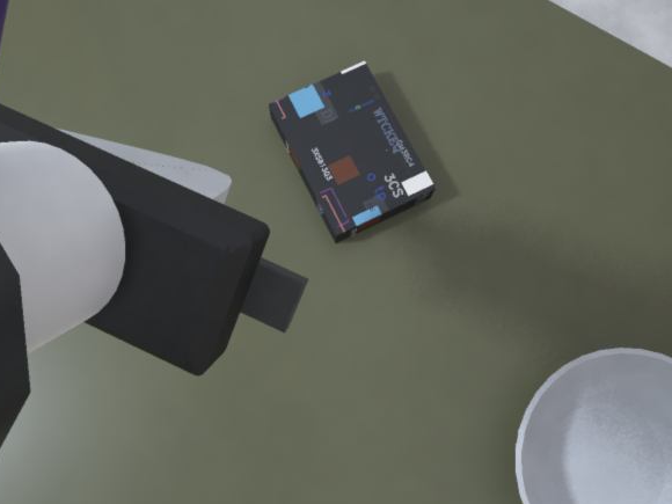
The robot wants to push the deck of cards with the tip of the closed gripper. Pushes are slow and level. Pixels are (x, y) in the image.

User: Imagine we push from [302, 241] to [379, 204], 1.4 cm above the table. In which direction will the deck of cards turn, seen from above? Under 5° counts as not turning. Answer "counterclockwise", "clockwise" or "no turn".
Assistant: counterclockwise
